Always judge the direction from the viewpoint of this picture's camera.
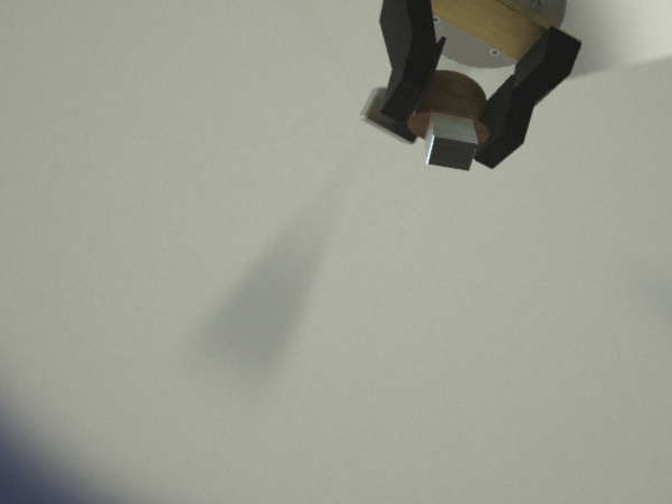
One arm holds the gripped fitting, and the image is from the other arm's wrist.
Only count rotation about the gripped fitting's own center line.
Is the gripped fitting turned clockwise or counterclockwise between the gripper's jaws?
counterclockwise
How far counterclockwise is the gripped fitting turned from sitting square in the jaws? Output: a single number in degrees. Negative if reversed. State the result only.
18
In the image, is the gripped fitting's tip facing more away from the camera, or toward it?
toward
